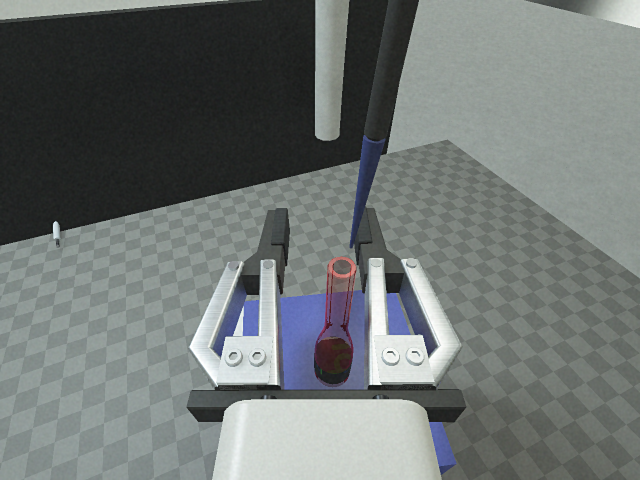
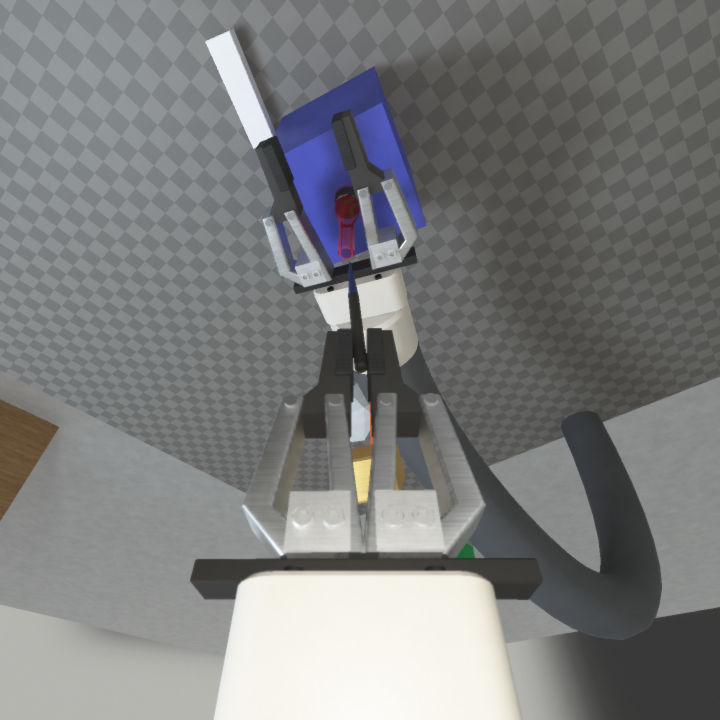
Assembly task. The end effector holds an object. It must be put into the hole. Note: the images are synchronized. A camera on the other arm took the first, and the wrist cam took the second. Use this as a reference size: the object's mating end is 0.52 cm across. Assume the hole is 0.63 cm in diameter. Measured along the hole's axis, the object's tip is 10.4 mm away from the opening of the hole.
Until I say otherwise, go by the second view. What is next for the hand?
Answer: Swing the object's tail end 3° left and 4° to the far side, pivoting on its leading end. Move the object 2.2 mm left. Then slide it straight in.
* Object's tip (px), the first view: [351, 247]
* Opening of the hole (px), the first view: [342, 266]
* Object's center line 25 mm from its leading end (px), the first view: [365, 177]
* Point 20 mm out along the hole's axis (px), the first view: [346, 222]
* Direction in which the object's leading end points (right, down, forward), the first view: [-0.07, 0.74, 0.66]
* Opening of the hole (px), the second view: [346, 253]
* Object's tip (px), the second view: [349, 262]
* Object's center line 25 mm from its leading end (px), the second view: [352, 284]
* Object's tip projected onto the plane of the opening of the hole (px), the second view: [349, 253]
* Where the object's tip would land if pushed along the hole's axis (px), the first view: [348, 268]
